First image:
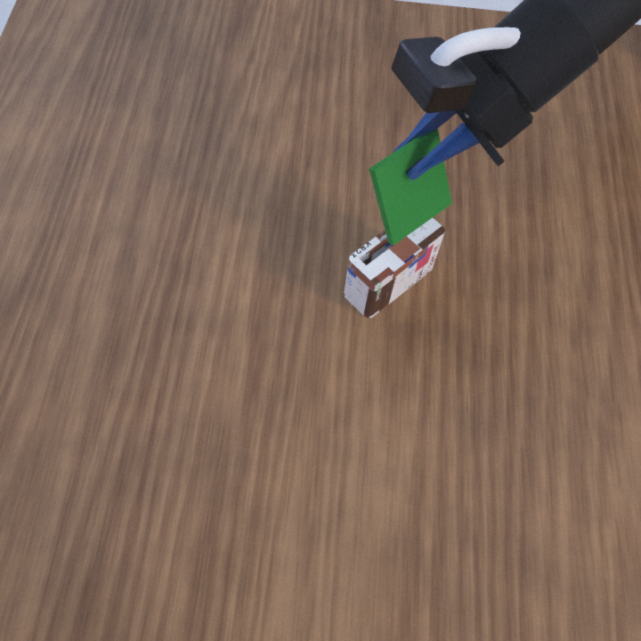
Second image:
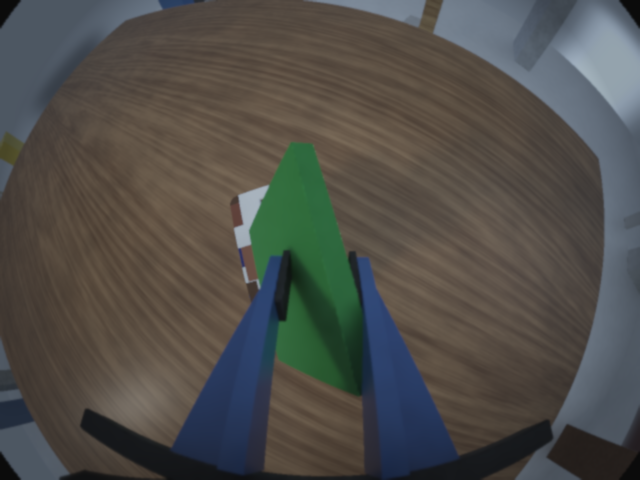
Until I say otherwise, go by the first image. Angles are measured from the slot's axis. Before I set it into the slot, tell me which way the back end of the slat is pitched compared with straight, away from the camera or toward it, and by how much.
Away from the camera by 17°
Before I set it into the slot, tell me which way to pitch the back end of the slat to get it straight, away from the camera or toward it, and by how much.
Toward the camera by 17°
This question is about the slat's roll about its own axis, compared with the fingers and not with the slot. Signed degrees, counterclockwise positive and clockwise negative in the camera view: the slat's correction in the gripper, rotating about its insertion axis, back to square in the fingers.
-17°
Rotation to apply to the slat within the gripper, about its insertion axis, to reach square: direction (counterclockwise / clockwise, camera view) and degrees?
clockwise, 17°
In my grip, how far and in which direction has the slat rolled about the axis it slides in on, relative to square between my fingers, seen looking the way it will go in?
17° counterclockwise
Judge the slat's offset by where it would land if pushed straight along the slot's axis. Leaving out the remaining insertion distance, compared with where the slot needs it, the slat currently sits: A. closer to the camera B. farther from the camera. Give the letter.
B
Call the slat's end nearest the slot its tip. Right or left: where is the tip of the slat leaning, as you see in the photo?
right
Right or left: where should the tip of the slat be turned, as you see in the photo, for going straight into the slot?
left
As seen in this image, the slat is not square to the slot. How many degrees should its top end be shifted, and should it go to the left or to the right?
23 degrees, to the right
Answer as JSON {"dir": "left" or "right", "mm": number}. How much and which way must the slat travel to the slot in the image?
{"dir": "left", "mm": 19.5}
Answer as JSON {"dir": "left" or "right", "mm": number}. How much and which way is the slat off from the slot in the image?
{"dir": "right", "mm": 19.5}
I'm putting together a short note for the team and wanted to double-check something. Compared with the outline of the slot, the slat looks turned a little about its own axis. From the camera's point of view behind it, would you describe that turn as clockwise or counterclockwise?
Clockwise
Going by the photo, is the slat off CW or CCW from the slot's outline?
It's off 2° CW.
